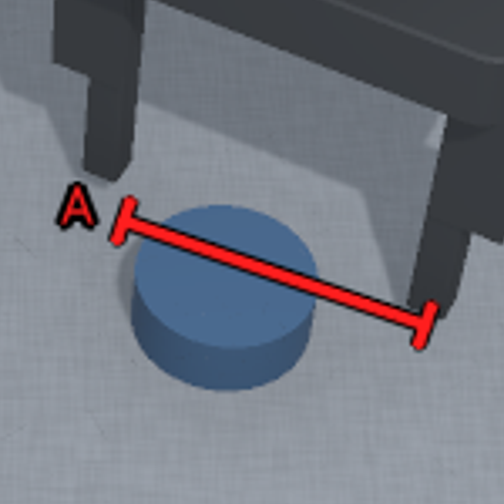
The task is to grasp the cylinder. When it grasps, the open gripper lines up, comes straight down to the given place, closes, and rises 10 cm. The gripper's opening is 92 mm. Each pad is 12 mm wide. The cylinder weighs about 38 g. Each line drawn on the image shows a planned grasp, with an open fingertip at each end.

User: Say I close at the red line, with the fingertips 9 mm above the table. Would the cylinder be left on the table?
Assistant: Yes.
